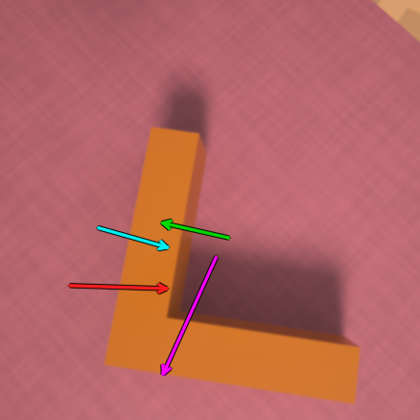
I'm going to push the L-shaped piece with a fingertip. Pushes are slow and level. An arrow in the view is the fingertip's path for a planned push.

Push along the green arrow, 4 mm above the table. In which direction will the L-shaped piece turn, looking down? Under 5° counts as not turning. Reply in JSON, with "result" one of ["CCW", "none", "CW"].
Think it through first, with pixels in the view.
The push goes from (228, 237) to (162, 223).
In the view, it goes mostly left.
The center of mass is at (203, 291).
The push's line passes above the center of mass.
Pushing left, above the center of mass, turns it counterclockwise.
Answer: {"result": "CCW"}
